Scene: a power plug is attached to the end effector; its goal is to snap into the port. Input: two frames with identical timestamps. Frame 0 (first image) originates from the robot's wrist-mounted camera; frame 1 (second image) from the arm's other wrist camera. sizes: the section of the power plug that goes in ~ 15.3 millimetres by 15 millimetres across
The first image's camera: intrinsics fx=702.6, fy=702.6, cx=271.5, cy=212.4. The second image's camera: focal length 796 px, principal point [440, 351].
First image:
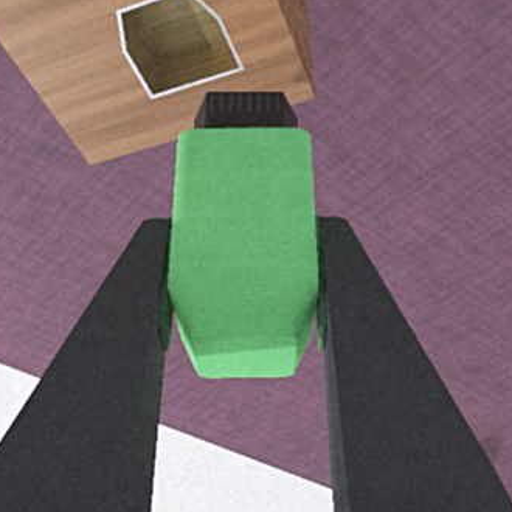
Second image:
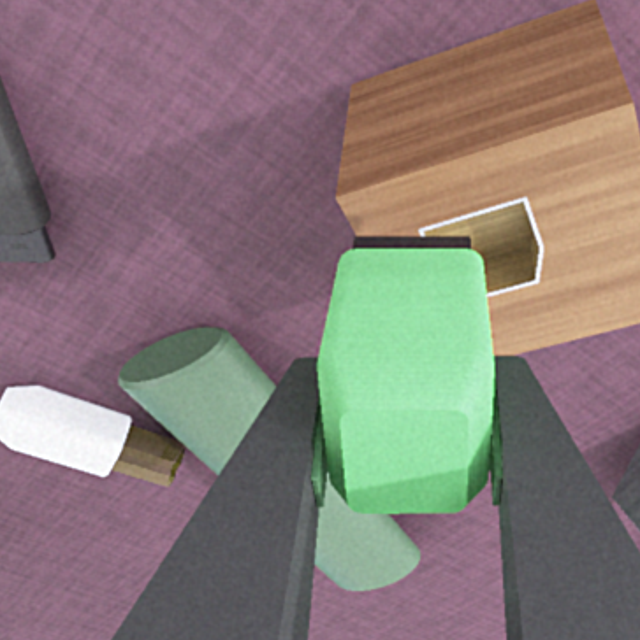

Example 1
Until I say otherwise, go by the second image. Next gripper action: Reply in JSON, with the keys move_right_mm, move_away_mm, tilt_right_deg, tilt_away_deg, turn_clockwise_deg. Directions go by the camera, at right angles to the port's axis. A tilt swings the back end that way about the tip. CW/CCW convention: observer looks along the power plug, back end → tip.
{"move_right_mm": 11.0, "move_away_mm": 6.0, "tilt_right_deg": 0, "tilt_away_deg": 12, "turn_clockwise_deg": -20}
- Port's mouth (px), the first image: [175, 43]
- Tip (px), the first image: [246, 124]
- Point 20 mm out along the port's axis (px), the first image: [162, 123]
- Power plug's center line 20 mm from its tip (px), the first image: [245, 239]
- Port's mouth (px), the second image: [488, 254]
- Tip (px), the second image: [413, 284]
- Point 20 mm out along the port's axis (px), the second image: [495, 346]
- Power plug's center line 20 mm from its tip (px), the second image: [410, 368]
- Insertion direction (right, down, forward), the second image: [-0.01, -0.71, 0.70]
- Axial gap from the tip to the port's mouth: 13.4 mm
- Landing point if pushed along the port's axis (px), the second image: [414, 225]
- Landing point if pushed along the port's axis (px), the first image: [247, 72]
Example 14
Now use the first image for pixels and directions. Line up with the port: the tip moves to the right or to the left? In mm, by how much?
11.8 mm left
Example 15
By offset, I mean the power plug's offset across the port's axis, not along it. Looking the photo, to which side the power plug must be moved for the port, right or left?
Left
